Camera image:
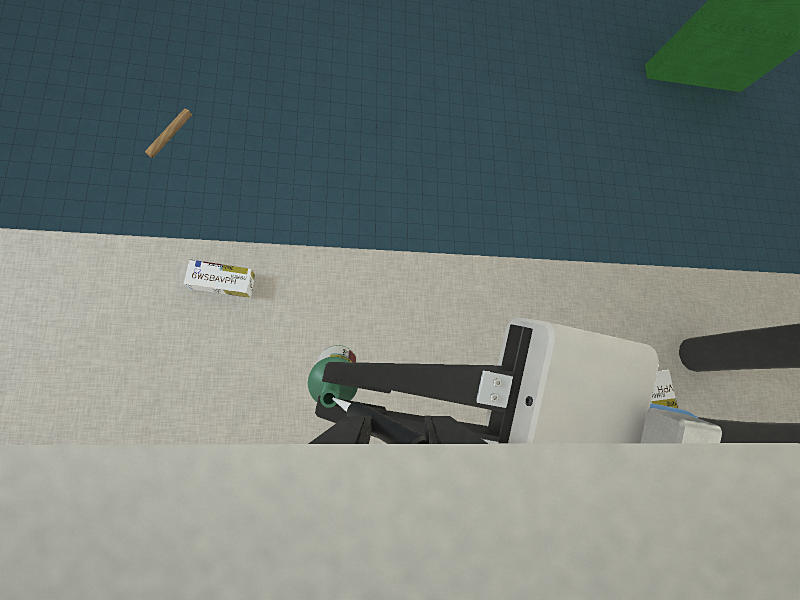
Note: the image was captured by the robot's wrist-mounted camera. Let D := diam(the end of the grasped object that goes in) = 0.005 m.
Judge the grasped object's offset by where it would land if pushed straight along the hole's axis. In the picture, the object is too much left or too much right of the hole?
Too much right
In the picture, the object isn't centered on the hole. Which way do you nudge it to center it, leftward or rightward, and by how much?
Leftward, 2.1 mm
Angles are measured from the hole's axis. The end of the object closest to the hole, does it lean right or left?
It leans left.
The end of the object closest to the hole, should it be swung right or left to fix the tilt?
It should be swung right.
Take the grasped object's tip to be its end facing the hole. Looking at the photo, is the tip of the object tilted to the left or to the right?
To the left.
